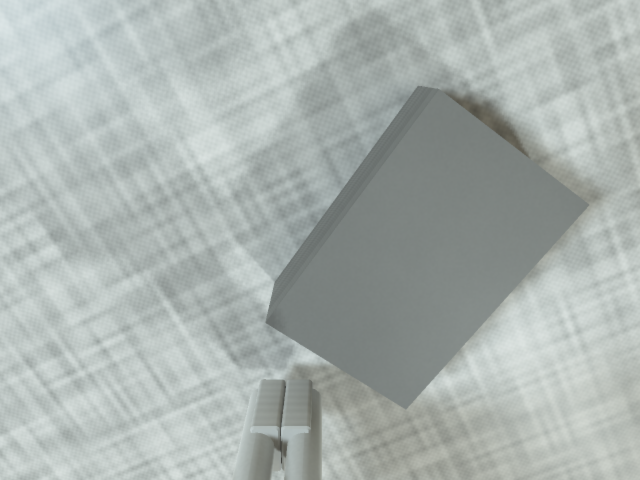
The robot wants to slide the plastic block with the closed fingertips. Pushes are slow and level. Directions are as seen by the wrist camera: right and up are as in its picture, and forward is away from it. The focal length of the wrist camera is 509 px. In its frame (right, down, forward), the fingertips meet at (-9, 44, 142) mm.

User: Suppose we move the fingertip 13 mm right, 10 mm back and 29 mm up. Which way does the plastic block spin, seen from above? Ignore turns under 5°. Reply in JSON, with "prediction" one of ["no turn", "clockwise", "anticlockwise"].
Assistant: {"prediction": "clockwise"}

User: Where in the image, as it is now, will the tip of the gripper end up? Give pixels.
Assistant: (333, 300)

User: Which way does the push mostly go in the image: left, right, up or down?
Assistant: up

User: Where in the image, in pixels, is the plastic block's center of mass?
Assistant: (411, 248)
